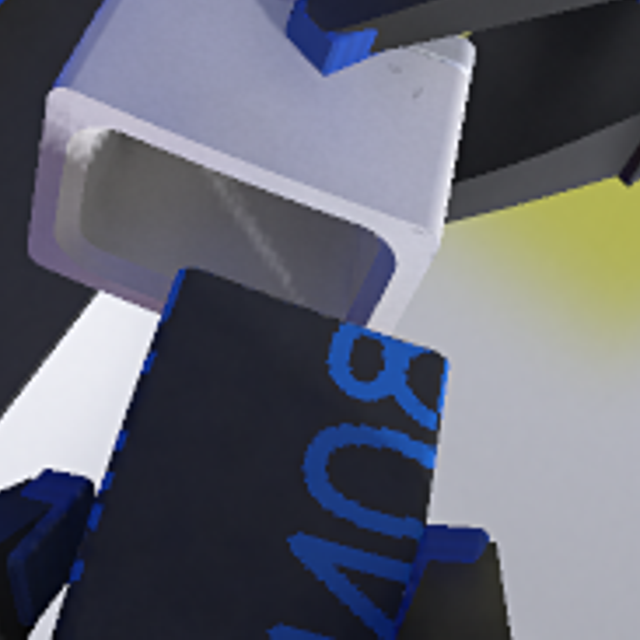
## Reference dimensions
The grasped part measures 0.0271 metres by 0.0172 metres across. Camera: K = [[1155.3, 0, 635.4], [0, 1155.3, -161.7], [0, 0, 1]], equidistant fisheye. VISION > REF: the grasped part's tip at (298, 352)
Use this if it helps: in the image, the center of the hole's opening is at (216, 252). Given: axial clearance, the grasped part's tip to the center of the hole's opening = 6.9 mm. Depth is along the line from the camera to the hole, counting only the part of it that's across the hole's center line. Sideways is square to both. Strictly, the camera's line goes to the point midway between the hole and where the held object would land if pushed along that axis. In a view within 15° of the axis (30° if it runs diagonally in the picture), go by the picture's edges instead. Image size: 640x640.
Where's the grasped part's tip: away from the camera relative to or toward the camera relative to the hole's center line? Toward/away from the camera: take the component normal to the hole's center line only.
Away

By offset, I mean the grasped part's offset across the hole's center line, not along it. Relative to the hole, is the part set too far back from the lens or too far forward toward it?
Too far back from the lens, 2.3 mm.

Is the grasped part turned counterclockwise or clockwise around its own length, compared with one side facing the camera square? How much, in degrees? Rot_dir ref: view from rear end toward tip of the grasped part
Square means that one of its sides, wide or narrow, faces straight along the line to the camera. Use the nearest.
Clockwise, 5°

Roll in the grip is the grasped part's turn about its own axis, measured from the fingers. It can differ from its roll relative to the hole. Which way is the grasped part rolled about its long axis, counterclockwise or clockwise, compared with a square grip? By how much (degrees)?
Clockwise, 24°

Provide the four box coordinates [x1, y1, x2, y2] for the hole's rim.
[68, 132, 384, 352]

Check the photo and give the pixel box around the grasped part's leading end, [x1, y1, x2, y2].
[163, 263, 445, 427]

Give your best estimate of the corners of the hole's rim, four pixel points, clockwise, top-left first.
(89, 132), (384, 247), (331, 352), (68, 252)

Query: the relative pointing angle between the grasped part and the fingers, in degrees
30°

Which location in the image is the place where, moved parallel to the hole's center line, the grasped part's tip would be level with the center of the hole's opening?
(312, 299)

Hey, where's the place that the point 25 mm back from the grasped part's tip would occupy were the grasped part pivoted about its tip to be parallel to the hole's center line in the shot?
(243, 574)

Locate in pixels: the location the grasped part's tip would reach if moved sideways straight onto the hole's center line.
(197, 305)
